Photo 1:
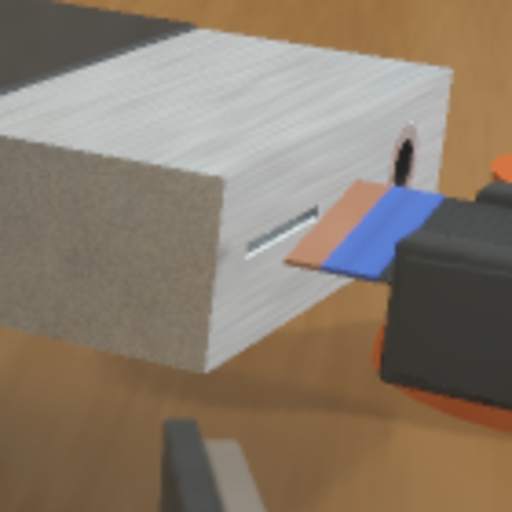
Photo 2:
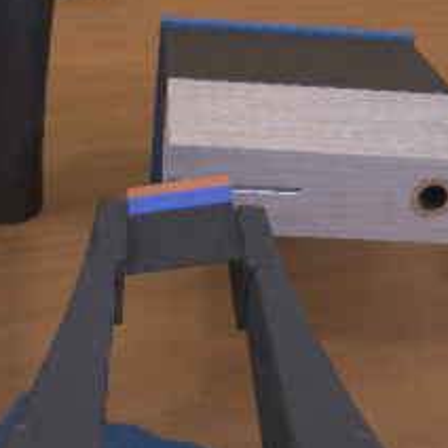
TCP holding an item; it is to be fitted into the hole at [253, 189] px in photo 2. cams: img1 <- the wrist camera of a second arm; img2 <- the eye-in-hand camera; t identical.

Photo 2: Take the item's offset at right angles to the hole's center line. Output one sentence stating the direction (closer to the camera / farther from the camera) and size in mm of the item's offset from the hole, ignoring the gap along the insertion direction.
The item is 11 mm closer to the camera.
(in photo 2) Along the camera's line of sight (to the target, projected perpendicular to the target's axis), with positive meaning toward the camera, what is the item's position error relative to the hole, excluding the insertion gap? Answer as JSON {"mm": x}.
{"mm": 11}
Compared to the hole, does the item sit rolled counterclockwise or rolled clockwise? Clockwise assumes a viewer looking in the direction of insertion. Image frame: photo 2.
counterclockwise
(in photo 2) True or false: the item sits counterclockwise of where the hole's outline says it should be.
True.
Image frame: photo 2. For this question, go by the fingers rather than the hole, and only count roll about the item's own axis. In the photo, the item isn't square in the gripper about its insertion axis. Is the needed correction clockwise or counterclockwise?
Clockwise
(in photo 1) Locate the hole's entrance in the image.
(283, 231)
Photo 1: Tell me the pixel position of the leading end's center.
(321, 220)
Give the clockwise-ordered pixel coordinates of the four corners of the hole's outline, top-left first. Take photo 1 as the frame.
(248, 245), (317, 207), (316, 217), (246, 256)
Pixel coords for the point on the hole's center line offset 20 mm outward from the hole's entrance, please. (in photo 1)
(450, 264)
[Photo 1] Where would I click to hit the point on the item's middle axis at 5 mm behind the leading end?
(366, 229)
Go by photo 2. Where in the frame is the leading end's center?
(178, 182)
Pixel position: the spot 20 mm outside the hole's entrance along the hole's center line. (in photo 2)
(265, 241)
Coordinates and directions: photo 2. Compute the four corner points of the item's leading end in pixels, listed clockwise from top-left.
(129, 188), (227, 174), (227, 177), (129, 191)
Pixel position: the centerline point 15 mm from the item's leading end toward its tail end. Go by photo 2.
(180, 223)
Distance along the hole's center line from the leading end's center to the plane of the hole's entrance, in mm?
11 mm
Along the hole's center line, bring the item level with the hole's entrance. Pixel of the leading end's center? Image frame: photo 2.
(177, 157)
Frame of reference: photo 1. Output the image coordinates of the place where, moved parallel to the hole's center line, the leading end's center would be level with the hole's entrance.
(229, 202)
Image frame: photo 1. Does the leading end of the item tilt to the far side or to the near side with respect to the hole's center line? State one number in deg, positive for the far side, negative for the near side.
0
